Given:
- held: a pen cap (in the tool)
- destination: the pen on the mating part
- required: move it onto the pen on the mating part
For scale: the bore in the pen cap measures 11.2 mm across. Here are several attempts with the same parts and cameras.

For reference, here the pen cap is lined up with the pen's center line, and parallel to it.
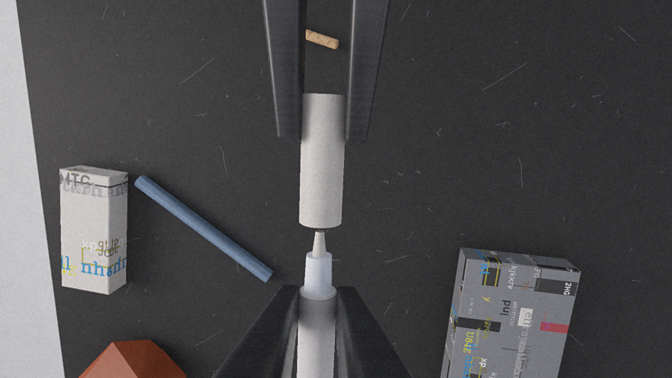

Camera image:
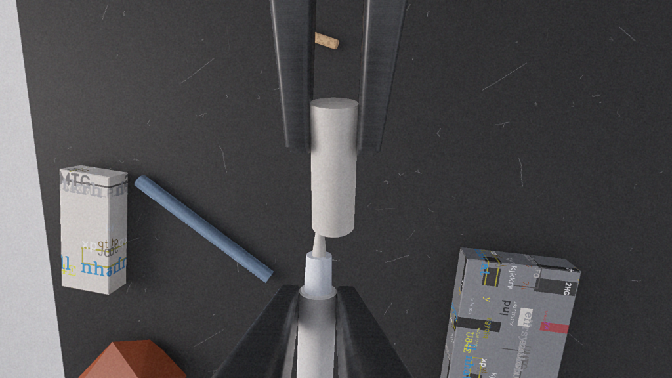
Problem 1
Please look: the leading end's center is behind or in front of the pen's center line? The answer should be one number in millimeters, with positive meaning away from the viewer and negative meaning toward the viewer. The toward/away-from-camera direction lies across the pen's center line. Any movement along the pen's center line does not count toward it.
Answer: -0.1
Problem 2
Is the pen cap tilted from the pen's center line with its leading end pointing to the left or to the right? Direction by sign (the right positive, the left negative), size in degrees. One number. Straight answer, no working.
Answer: 1.7
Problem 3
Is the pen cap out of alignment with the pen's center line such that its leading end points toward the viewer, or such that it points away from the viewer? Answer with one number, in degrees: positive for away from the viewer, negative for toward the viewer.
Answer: 14.8
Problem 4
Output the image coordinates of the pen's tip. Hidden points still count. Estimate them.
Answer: (319, 231)

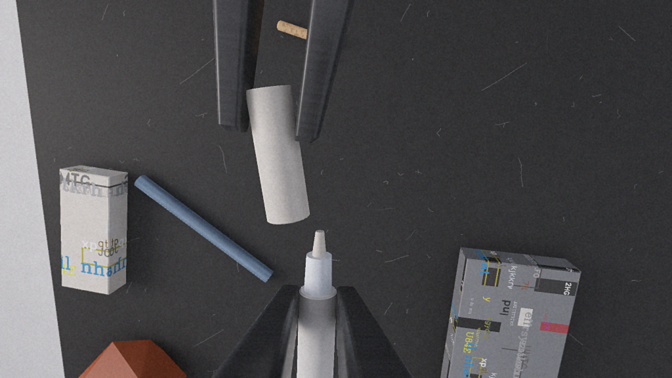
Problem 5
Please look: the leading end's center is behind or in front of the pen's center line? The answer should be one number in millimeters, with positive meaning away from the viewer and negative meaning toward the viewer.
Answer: -1.3
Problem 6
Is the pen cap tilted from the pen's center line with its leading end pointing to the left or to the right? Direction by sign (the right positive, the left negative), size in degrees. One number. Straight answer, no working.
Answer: 9.7
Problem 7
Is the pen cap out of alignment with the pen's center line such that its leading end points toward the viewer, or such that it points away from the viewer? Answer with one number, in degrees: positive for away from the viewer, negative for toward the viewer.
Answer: 0.7
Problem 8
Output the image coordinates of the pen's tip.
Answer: (319, 231)

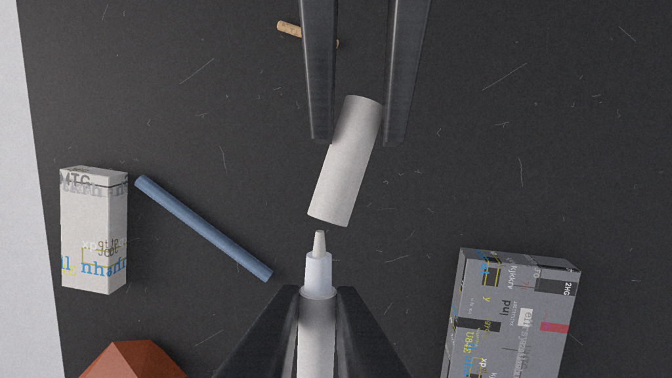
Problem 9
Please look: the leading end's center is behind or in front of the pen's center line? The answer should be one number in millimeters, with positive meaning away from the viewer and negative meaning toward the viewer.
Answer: 0.3
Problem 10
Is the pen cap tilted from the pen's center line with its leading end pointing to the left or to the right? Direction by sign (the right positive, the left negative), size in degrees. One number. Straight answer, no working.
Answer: -16.2
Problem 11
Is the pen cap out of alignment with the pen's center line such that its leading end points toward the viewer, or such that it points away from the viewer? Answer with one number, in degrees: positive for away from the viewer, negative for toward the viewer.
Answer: -11.9
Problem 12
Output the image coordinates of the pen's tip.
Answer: (319, 231)

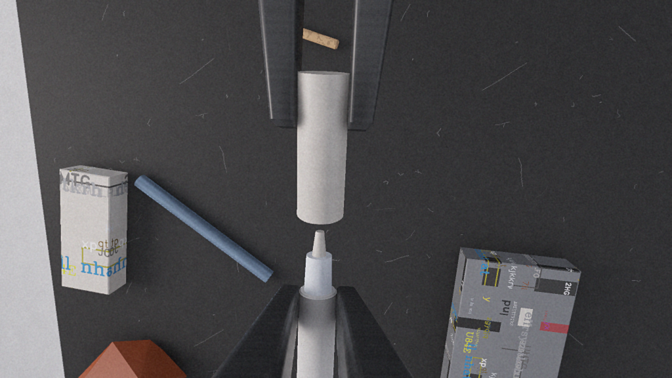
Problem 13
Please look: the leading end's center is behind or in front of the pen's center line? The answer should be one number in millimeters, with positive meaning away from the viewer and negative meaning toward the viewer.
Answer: -11.5
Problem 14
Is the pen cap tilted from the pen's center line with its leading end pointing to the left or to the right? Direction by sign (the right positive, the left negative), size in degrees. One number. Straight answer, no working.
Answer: 0.4
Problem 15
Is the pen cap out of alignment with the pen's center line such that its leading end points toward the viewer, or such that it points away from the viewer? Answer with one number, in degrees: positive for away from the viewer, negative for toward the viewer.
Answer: 9.4
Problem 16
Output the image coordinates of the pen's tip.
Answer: (319, 231)

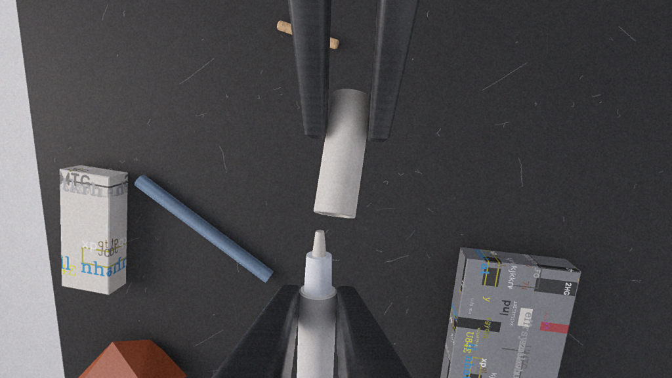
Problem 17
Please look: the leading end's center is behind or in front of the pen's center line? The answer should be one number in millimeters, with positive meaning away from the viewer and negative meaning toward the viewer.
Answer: -0.1
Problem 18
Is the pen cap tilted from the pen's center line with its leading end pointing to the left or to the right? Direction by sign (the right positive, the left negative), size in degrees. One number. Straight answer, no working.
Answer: -6.6
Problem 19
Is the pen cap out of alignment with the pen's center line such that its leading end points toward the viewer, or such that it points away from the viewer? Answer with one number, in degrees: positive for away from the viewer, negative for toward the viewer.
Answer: -19.4
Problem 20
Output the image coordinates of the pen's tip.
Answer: (319, 231)

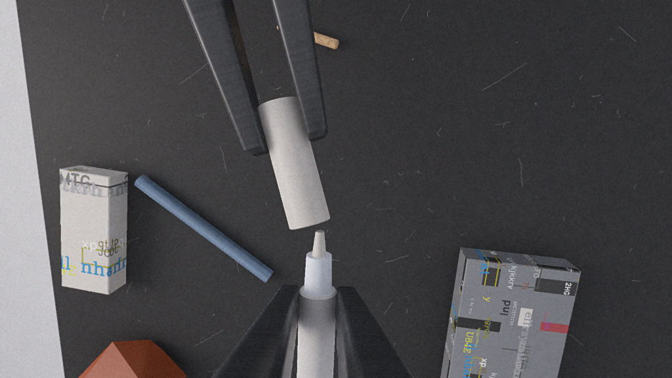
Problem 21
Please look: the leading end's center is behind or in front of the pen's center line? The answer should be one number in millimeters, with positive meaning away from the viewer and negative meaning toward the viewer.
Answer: 0.4
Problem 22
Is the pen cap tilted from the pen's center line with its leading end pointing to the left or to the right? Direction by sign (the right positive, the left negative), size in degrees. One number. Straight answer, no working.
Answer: 16.6
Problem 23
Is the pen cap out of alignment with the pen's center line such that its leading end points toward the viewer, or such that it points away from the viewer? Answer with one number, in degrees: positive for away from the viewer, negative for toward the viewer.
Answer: -10.3
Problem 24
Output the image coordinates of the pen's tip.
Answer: (319, 231)

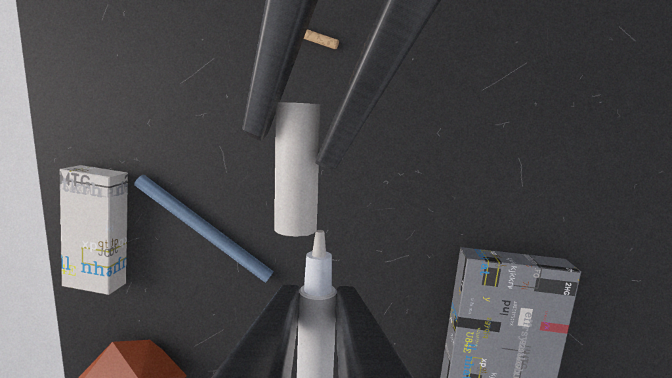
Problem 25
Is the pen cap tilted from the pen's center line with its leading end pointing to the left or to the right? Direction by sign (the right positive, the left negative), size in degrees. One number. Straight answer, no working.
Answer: 0.0
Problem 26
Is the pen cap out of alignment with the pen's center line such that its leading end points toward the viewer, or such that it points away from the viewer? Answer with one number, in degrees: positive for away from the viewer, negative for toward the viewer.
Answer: 0.0
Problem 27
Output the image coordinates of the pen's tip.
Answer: (319, 231)
